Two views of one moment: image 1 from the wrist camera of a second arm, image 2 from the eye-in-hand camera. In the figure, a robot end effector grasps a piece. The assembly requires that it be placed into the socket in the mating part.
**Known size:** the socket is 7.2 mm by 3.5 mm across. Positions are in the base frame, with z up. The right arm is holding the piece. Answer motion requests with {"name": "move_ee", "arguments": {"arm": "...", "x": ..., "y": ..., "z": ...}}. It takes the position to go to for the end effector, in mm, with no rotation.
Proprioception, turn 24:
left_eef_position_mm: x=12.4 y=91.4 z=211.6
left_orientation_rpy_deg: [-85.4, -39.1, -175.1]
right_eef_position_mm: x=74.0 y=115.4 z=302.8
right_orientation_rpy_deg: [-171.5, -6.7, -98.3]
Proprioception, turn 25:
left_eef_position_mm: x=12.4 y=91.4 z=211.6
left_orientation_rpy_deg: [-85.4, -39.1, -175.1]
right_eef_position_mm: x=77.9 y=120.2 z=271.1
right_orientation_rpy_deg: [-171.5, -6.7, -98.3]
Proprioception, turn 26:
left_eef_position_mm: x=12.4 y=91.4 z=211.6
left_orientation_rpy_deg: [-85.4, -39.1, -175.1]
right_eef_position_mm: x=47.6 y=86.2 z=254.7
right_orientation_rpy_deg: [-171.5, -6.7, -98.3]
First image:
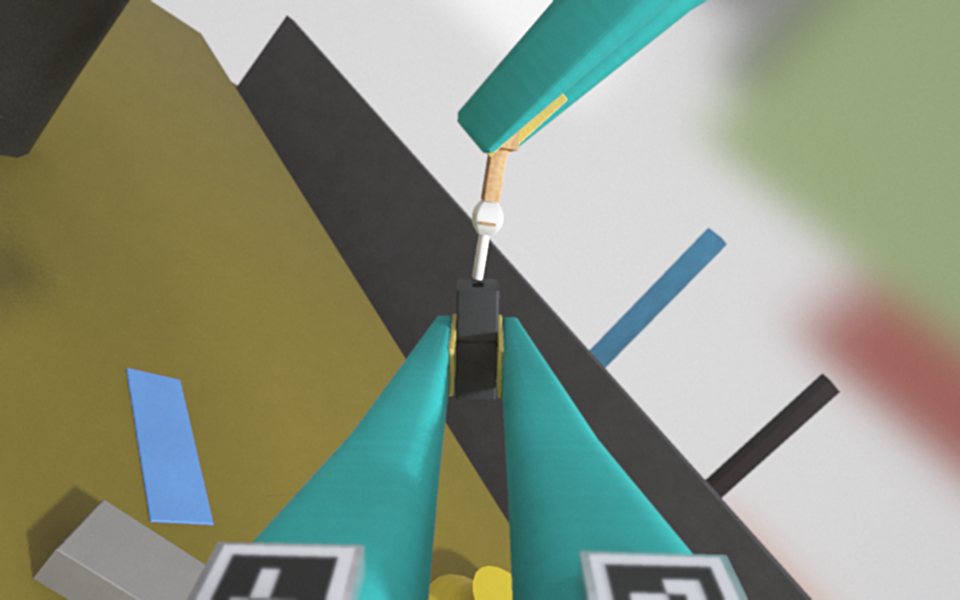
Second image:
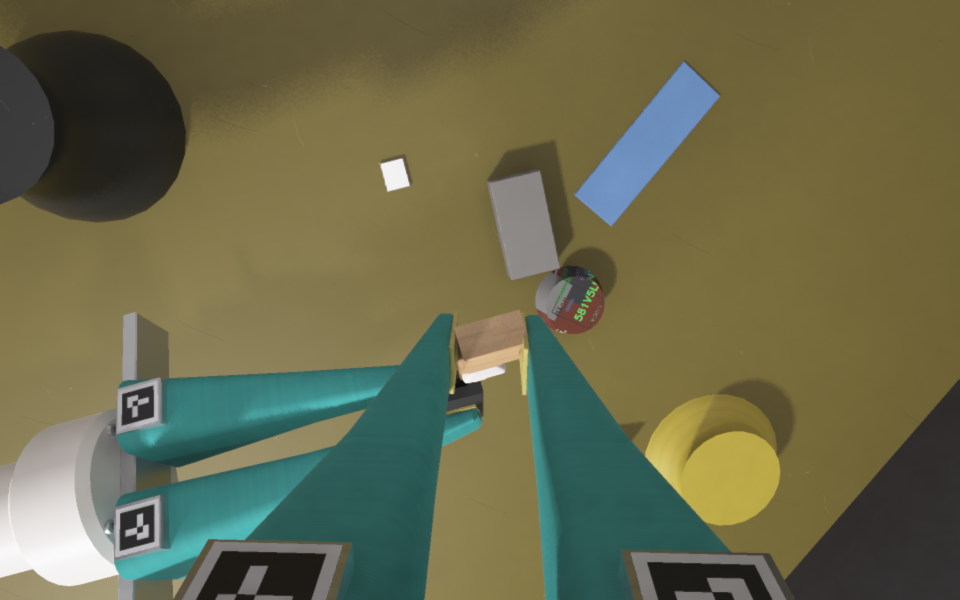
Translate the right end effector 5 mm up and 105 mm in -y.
{"name": "move_ee", "arguments": {"arm": "right", "x": 47.6, "y": -18.8, "z": 259.7}}
